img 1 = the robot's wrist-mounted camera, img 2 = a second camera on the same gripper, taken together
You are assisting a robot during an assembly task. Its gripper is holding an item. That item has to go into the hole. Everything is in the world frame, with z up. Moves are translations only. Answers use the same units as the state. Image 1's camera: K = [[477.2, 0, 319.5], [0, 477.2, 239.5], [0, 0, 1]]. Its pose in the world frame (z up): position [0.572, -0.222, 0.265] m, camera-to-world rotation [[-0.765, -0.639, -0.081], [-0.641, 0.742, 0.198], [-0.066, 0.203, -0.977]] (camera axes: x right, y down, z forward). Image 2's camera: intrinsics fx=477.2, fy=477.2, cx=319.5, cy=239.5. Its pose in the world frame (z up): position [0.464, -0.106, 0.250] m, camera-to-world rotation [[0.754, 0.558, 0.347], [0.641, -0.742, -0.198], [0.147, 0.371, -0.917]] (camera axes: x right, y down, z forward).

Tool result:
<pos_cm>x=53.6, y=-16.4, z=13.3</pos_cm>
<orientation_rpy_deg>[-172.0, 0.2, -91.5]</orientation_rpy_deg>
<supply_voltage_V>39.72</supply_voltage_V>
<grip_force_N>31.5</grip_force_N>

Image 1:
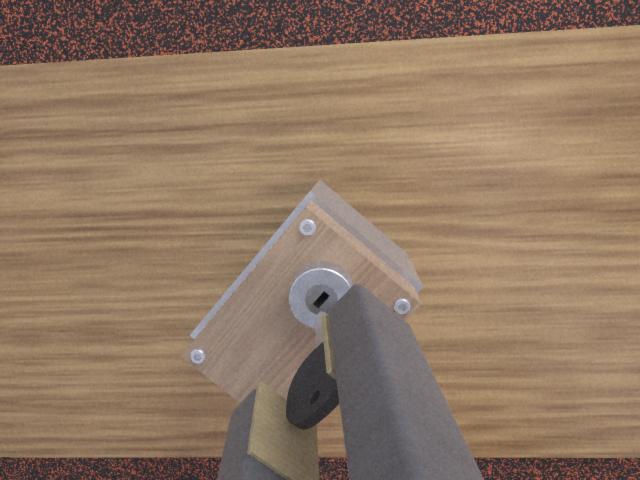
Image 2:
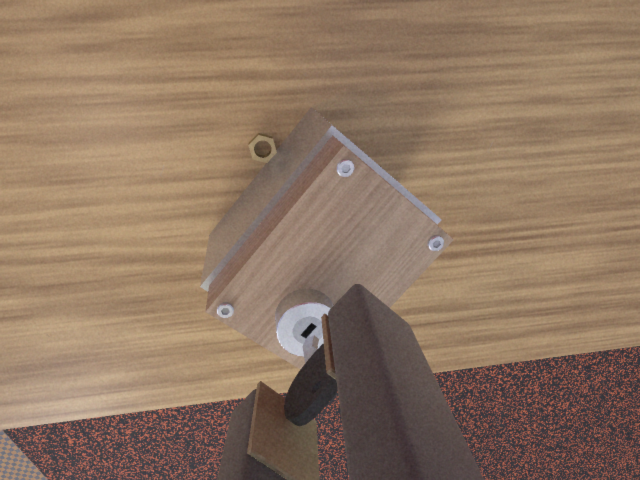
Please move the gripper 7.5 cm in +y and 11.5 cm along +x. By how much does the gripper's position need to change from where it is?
x=11.5, y=7.5, z=0.0
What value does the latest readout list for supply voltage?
39.72 V
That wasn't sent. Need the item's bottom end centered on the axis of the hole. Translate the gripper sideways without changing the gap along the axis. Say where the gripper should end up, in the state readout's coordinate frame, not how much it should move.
x=53.8, y=-16.5, z=13.3
